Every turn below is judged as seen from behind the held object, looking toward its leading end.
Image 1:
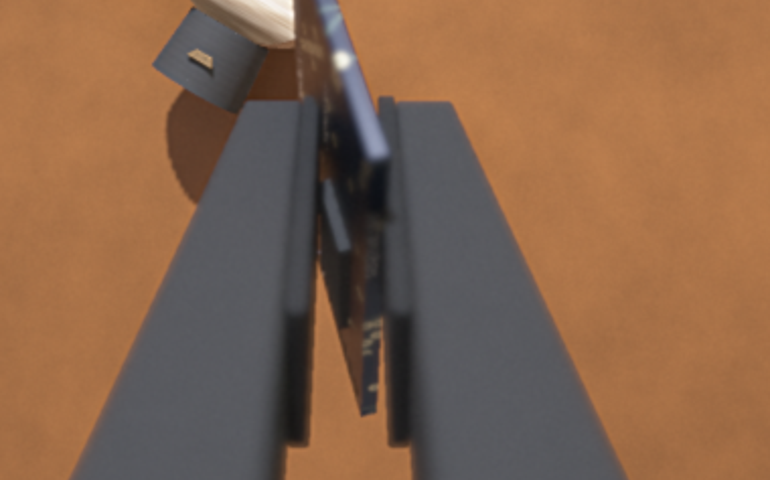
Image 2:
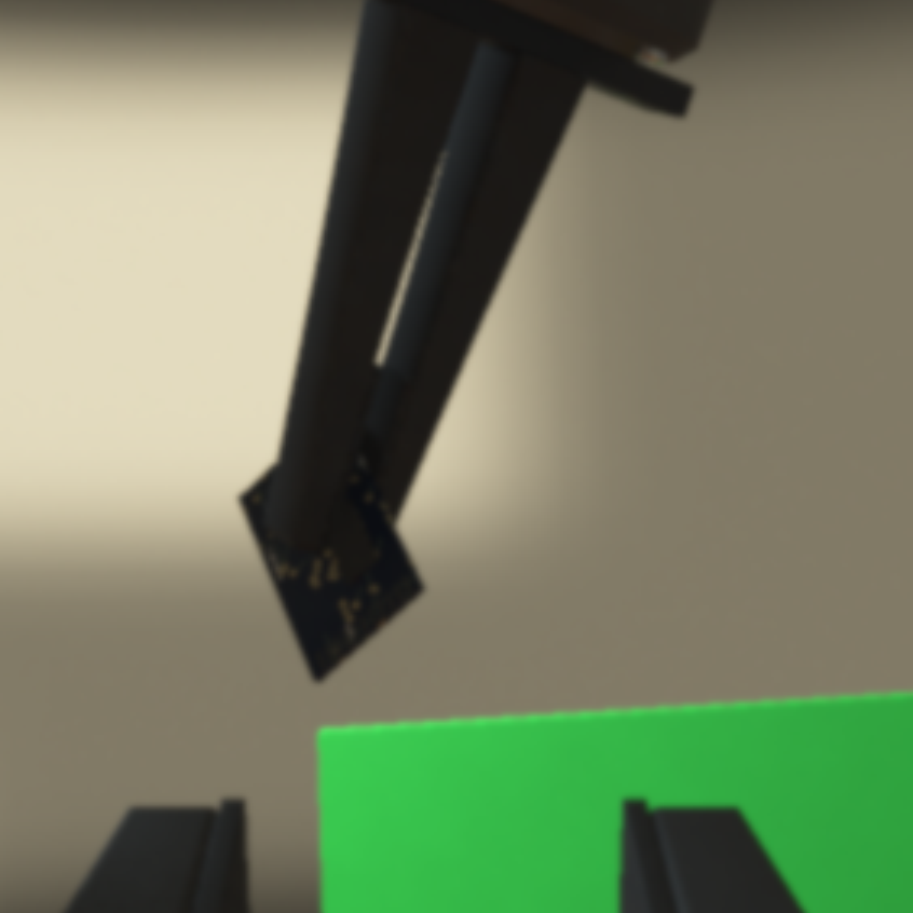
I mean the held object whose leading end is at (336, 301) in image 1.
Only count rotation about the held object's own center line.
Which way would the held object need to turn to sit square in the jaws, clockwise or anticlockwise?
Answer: clockwise
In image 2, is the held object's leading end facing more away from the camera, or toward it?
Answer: toward
